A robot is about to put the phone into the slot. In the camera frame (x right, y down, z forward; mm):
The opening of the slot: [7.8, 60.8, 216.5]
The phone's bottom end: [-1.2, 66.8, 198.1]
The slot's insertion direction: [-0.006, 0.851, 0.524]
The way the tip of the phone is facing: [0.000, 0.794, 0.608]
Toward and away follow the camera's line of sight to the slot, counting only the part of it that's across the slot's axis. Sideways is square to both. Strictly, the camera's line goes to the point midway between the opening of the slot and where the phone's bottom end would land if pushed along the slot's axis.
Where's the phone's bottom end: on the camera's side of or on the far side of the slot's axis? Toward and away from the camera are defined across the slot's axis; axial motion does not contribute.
Camera's side
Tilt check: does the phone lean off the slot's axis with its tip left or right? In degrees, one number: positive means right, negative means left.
0
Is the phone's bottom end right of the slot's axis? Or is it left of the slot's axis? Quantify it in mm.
Left, 8.5 mm
